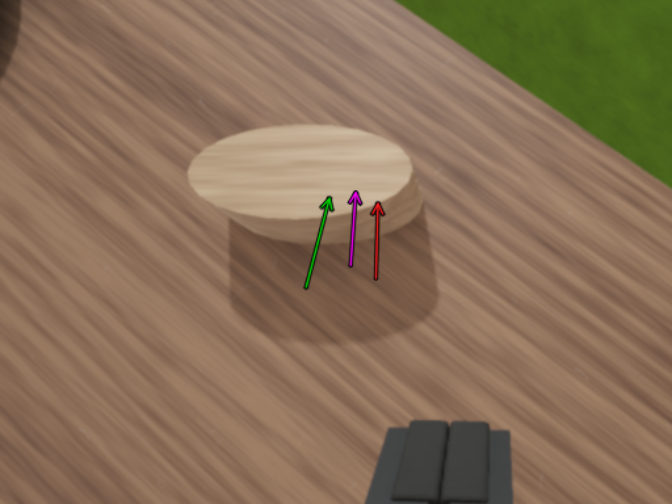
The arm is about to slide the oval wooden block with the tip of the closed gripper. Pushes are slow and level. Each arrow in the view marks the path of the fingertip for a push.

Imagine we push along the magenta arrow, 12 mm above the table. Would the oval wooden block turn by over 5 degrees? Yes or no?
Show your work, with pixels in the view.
The push goes from [350, 265] to [355, 192].
In the view, it goes mostly up.
The center of mass is at [313, 187]. Projected to the push's height, it's at [319, 194].
The push's line passes right of the center of mass.
Pushing up, right of the center of mass, turns it counterclockwise.
Answer: Yes
